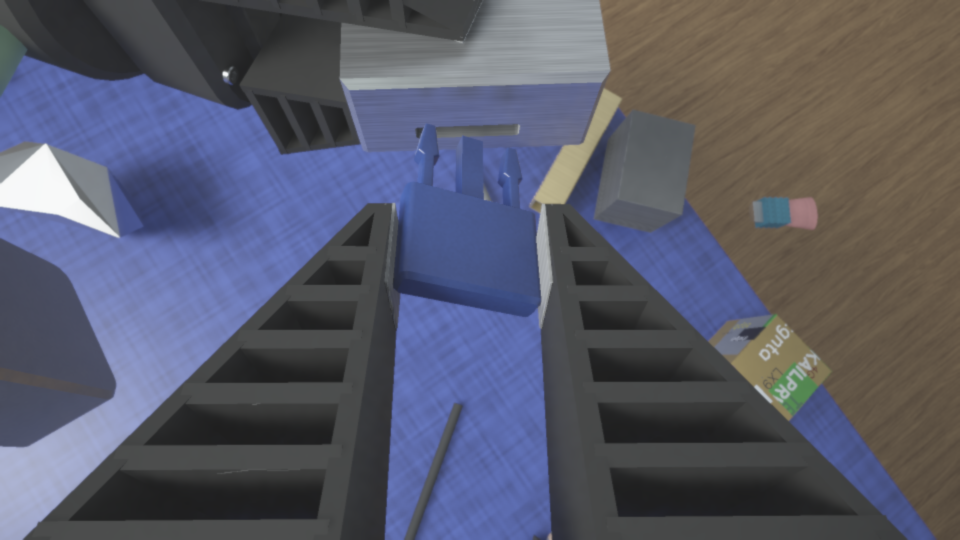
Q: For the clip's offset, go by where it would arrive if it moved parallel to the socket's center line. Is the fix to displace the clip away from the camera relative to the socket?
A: Yes
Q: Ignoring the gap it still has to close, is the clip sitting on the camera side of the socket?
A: Yes
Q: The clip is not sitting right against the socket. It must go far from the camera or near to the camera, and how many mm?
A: Far from the camera, by 6 mm.
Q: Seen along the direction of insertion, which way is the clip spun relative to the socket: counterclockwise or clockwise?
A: It's spun clockwise.
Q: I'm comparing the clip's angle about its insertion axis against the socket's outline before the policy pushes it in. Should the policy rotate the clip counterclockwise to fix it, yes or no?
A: Yes.
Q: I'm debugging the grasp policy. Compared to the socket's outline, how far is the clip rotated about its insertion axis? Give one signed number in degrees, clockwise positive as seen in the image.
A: 21°
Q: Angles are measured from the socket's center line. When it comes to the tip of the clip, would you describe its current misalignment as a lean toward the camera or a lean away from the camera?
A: Away
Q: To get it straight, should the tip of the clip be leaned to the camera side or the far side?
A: Lean it 15° to the camera side.
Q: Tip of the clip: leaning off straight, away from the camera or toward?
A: Away
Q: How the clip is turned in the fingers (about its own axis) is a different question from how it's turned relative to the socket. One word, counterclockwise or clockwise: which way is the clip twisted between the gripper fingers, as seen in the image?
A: clockwise
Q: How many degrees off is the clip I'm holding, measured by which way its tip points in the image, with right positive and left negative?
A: 2°
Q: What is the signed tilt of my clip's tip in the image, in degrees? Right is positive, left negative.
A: 2°
